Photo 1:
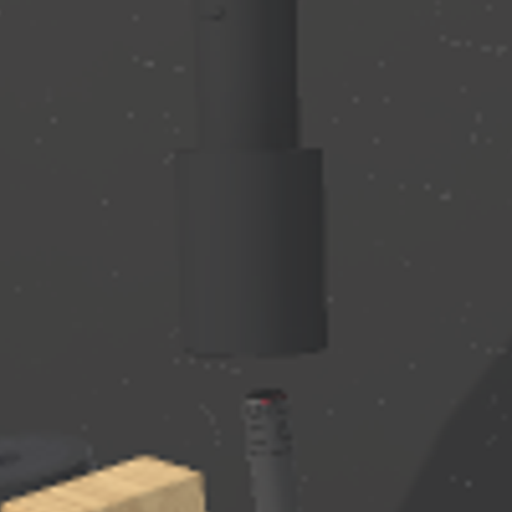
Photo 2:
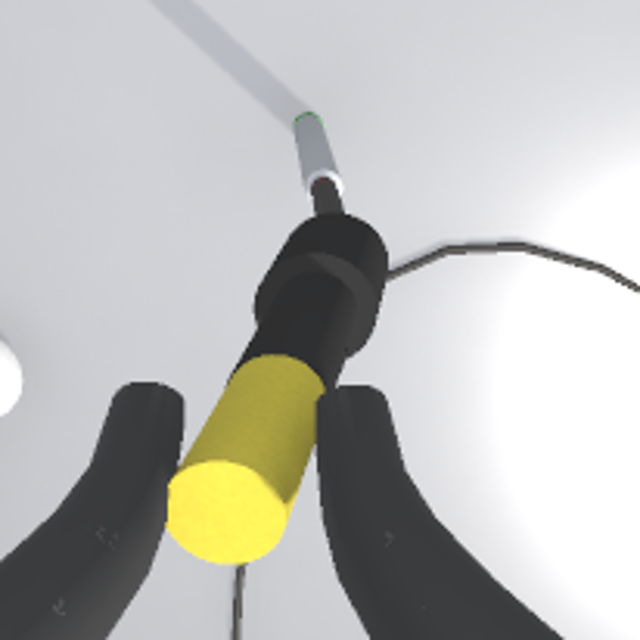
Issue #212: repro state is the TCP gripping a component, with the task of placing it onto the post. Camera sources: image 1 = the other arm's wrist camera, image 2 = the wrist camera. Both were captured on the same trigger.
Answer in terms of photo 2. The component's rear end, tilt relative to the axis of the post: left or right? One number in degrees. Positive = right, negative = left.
-10
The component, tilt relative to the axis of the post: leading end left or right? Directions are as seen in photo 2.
Right
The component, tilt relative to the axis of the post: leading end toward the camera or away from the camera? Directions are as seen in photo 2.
Away
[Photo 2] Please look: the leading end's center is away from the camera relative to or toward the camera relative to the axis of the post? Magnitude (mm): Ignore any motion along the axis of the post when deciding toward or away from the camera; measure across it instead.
Away, 0.9 mm
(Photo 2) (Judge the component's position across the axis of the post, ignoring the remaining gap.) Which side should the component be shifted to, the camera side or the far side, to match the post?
The camera side, 0.9 mm.
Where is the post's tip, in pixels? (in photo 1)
(264,394)
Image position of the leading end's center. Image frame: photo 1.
(254,349)
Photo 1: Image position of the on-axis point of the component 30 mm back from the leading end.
(246,85)
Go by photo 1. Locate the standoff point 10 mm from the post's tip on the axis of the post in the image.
(254,311)
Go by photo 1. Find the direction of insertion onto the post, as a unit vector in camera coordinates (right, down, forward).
[0.08, 0.91, 0.41]
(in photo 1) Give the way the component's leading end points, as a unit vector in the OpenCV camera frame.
[0.01, 0.97, 0.26]
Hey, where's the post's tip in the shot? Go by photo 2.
(338,247)
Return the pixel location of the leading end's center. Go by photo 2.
(334,263)
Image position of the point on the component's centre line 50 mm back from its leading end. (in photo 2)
(282,386)
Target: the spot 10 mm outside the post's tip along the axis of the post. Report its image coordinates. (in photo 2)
(342,265)
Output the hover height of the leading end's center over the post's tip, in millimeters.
5.2 mm
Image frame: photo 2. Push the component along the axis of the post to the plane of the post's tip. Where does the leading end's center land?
(332,254)
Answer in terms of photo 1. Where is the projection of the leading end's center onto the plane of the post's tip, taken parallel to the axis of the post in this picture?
(259,392)
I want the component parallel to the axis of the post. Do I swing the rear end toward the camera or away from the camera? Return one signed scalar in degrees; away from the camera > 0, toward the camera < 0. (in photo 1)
-9
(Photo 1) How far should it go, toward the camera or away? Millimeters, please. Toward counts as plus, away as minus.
+1.3 mm
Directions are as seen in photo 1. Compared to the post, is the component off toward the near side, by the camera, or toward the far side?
Toward the far side, 1.3 mm.
